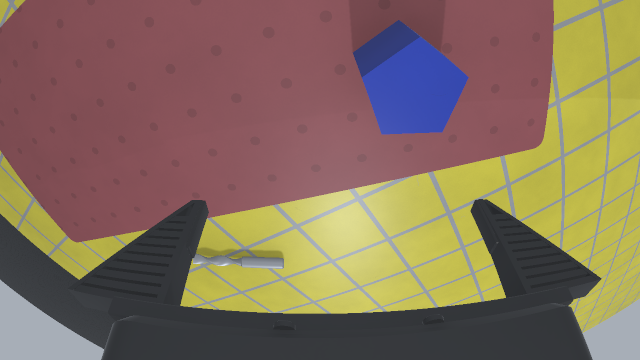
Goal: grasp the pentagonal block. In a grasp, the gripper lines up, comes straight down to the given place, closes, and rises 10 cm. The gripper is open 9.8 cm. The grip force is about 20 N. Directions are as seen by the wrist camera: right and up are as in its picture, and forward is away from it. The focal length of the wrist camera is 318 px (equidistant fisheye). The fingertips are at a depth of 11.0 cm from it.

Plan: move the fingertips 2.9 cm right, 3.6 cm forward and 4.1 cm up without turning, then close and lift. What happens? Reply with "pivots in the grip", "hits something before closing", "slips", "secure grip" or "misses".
secure grip
